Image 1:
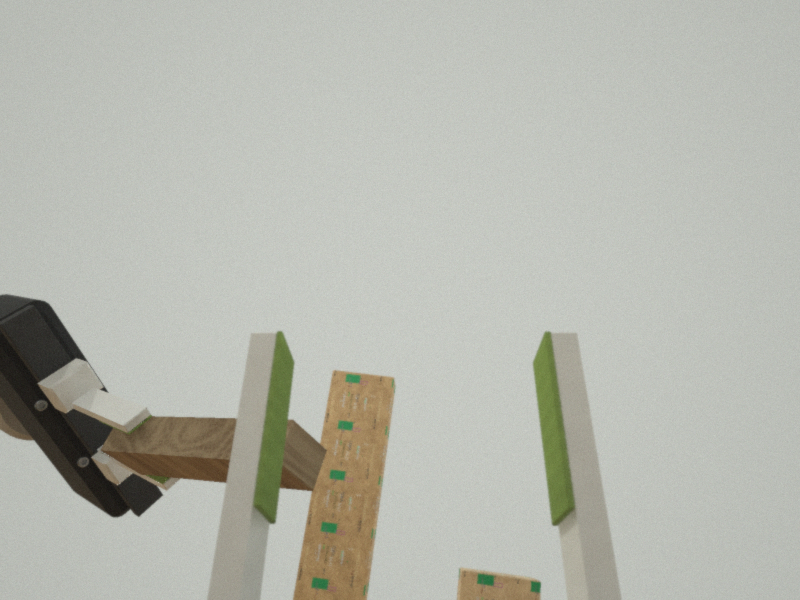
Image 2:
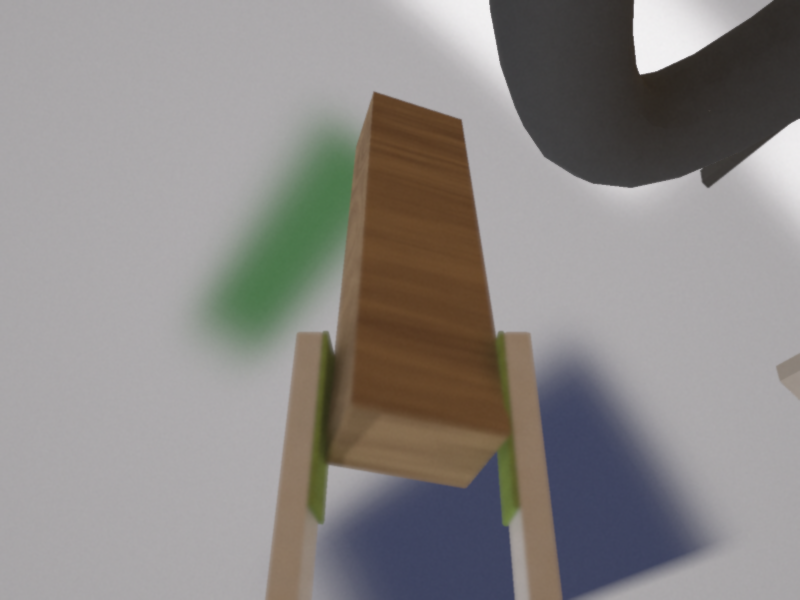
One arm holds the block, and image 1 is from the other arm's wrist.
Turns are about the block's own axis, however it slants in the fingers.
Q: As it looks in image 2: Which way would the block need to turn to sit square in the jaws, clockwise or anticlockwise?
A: Anticlockwise
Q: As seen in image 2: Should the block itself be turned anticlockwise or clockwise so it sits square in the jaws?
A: Anticlockwise
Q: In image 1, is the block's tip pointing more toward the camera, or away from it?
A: Toward
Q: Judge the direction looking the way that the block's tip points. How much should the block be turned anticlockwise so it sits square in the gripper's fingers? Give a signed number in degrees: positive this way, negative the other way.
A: +19
